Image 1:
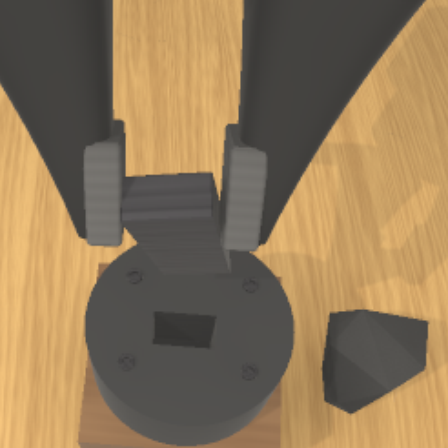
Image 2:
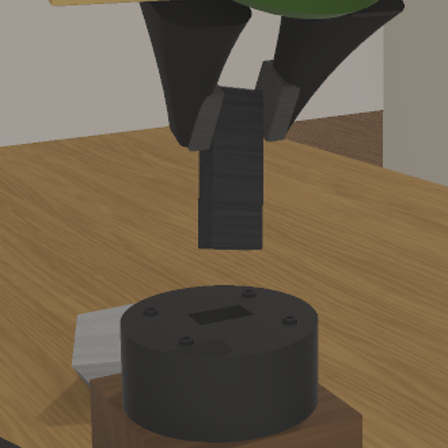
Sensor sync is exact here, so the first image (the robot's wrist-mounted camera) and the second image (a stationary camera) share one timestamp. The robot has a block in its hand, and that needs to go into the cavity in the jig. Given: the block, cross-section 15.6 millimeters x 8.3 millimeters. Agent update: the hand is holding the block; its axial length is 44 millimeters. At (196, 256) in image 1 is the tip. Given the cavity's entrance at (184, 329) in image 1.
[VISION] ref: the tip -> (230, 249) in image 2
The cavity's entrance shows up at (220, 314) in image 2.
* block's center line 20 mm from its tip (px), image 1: (185, 234)
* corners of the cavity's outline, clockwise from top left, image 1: (153, 311), (216, 316), (215, 349), (151, 344)
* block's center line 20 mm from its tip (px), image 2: (230, 175)
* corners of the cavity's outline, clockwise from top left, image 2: (187, 314), (239, 304), (254, 314), (200, 325)
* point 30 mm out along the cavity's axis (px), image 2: (218, 211)
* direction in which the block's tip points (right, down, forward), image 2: [-0.01, 0.98, -0.19]
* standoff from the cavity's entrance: 22 mm
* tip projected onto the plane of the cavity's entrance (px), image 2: (231, 326)
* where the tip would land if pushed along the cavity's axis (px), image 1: (191, 297)
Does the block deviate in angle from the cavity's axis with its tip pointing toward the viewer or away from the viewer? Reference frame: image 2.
toward
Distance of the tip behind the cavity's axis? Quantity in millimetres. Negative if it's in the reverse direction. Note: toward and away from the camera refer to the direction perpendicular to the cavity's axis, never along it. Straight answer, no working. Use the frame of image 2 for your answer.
-9
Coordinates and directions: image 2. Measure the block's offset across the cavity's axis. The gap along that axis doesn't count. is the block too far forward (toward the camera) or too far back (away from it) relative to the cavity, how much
too far forward, 9 mm
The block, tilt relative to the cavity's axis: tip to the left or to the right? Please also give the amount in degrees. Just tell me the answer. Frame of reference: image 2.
left, 1 degree
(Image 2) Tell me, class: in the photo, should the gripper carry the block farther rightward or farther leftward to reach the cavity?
It should carry it farther leftward.
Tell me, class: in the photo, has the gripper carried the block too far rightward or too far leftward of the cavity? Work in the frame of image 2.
It has carried it too far rightward.
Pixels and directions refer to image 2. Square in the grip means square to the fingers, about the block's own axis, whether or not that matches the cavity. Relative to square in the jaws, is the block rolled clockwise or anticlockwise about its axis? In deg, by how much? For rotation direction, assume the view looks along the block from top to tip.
anticlockwise, 2 degrees
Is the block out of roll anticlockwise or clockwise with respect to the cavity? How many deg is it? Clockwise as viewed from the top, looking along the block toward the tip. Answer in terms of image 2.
anticlockwise, 2 degrees
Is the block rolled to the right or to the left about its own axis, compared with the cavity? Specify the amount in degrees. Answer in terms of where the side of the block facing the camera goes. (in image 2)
right, 2 degrees
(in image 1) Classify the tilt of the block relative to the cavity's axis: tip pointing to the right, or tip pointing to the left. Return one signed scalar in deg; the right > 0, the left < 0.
8
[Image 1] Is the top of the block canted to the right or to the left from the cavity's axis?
left
